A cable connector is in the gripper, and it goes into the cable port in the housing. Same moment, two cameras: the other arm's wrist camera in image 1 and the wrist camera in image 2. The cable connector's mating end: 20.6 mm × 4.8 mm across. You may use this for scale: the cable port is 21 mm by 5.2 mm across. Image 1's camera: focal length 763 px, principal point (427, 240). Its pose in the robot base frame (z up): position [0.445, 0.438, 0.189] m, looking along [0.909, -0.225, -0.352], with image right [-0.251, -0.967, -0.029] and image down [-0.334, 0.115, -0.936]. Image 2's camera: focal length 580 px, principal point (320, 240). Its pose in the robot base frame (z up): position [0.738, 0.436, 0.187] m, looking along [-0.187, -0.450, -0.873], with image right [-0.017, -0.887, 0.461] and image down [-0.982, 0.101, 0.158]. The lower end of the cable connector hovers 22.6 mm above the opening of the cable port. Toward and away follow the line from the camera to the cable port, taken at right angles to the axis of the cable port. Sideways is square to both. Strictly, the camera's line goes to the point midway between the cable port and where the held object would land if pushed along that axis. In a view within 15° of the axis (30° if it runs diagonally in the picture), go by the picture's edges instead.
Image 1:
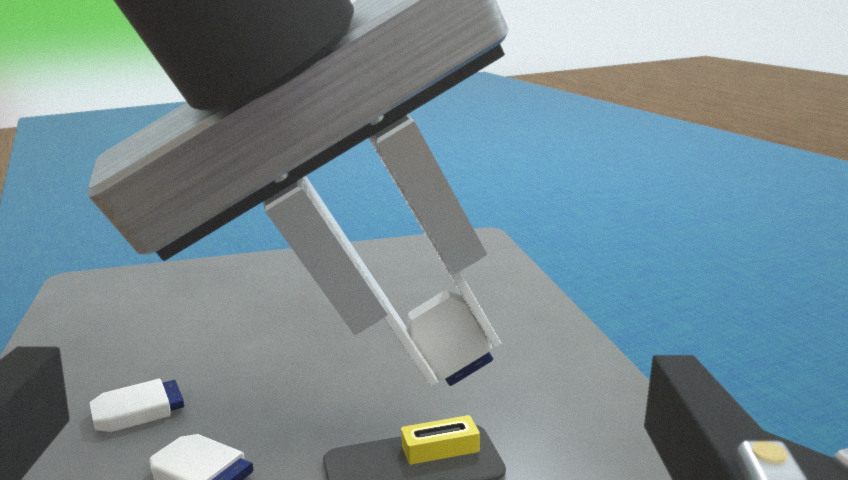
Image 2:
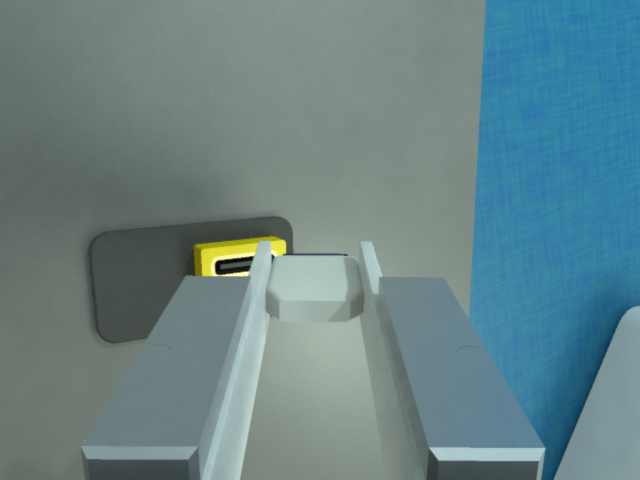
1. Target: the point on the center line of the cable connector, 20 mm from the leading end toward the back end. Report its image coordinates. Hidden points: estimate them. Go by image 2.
(314, 284)
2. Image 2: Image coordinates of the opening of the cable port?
(245, 264)
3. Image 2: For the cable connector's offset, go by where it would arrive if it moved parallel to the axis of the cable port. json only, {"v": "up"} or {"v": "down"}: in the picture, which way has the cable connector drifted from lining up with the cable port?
{"v": "up"}
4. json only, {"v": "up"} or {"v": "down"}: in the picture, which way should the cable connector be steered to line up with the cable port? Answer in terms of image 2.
{"v": "down"}
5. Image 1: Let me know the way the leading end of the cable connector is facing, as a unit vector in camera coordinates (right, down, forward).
[0.44, 0.74, 0.51]
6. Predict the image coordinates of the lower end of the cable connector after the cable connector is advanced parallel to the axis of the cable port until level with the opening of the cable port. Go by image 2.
(284, 248)
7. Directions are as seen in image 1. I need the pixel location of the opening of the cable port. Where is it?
(439, 430)
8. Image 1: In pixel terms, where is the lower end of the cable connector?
(470, 370)
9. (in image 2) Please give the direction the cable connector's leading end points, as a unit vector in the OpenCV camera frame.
[-0.01, -0.29, 0.96]
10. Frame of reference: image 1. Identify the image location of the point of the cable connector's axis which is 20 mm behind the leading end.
(448, 336)
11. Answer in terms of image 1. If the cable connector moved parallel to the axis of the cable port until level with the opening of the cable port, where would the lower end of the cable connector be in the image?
(470, 419)
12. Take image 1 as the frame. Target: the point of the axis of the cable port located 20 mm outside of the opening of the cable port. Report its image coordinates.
(438, 386)
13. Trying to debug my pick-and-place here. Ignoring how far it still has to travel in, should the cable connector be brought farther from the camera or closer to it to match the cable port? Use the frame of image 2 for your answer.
Closer
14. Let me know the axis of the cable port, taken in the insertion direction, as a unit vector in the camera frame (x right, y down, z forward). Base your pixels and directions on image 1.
[0.03, 0.94, 0.35]
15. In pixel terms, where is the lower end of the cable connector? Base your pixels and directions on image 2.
(315, 260)
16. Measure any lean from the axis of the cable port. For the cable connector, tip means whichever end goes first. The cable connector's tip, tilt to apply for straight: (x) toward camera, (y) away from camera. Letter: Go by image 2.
x
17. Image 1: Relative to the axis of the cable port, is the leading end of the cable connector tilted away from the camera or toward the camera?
Away
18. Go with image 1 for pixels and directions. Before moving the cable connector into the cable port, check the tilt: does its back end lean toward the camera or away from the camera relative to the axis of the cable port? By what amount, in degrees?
Toward, 14.4 degrees
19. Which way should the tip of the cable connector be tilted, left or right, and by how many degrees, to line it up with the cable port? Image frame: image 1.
Left, 24.1 degrees
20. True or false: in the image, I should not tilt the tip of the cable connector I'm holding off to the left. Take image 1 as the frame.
False
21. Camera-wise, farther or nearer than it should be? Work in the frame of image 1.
Farther
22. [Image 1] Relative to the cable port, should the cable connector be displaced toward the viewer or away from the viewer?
Toward the viewer
